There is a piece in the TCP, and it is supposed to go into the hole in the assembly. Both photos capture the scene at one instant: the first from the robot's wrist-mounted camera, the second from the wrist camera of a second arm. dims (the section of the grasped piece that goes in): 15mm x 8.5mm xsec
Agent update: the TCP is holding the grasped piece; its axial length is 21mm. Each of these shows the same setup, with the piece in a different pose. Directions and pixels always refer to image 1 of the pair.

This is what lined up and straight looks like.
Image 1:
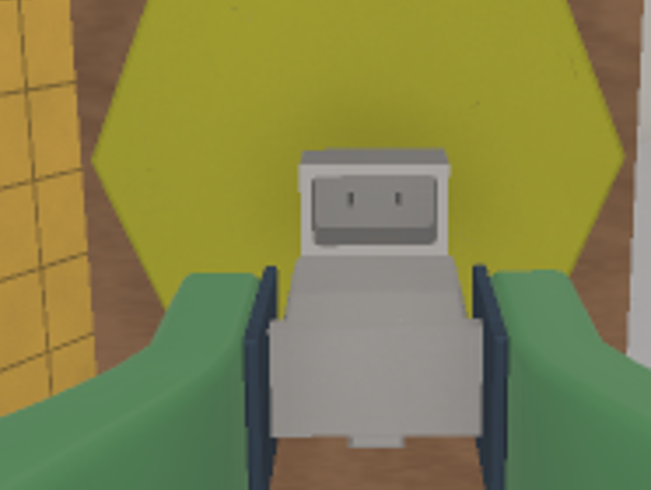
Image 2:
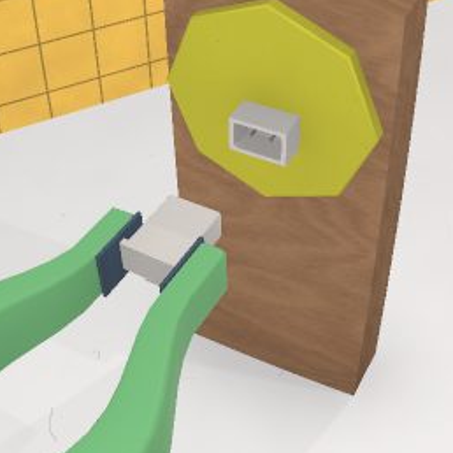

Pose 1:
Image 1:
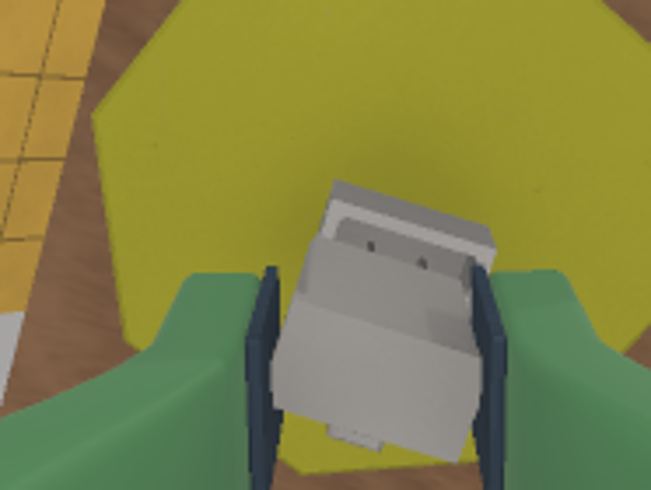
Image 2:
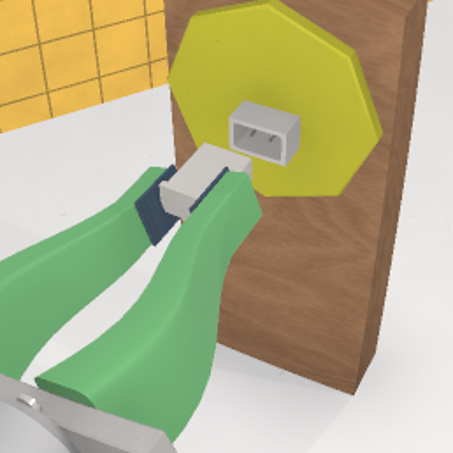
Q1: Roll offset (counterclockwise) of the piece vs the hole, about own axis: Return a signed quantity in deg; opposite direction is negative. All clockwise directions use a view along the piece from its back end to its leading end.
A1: -1
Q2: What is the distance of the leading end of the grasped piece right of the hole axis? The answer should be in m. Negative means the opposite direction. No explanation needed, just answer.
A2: -0.0023
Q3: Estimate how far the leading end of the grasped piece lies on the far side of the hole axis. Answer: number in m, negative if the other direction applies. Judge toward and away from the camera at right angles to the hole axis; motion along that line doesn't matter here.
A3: -0.0016
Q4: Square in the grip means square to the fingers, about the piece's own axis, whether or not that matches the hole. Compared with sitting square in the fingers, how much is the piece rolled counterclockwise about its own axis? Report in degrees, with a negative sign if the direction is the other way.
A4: -19
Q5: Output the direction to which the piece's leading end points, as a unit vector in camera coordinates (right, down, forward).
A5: [0.00, -0.26, 0.97]

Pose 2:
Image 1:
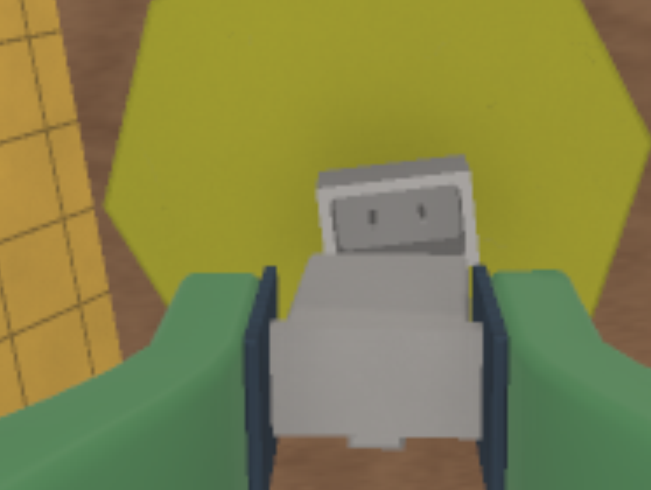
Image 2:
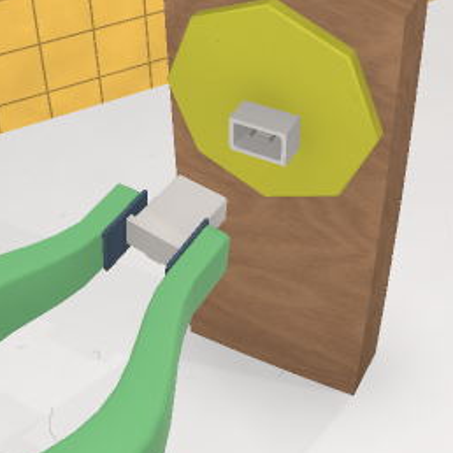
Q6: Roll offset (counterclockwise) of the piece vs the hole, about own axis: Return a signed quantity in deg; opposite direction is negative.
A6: -6
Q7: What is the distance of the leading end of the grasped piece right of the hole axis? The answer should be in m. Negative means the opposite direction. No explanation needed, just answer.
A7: -0.0016
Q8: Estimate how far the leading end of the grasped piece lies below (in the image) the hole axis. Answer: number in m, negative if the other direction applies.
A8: -0.0007
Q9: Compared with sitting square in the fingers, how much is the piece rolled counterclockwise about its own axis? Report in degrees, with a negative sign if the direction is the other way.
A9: 0
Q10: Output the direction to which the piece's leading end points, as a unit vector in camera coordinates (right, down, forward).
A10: [0.06, -0.27, 0.96]

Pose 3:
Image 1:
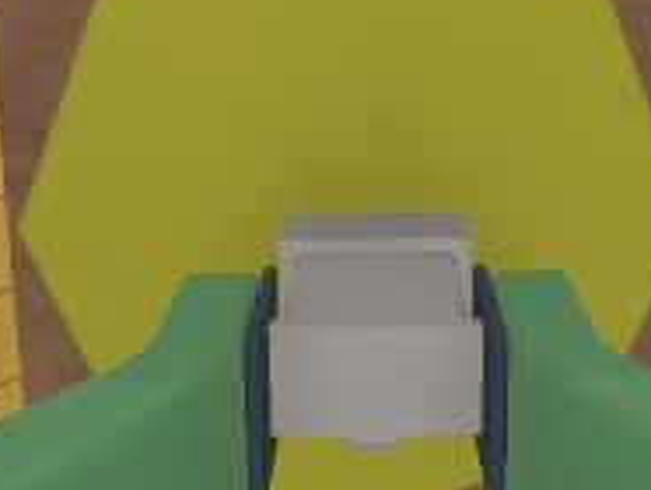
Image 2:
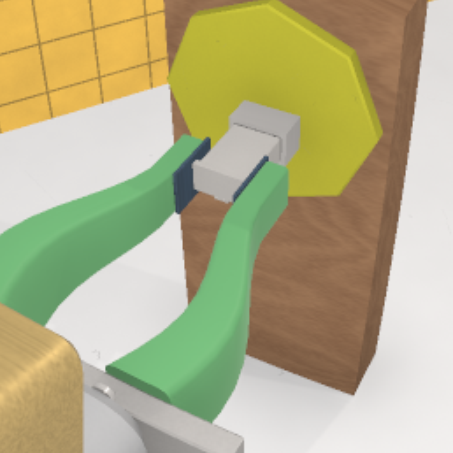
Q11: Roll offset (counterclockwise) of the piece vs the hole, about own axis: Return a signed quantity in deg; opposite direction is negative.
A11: 0
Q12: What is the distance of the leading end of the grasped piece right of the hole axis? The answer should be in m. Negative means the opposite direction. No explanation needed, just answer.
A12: 0.0000
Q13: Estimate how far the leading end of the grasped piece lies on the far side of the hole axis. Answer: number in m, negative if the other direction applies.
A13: 0.0000
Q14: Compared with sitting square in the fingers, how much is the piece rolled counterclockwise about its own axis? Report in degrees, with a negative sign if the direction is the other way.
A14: 0
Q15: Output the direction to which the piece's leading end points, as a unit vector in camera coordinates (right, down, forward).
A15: [0.01, -0.25, 0.97]
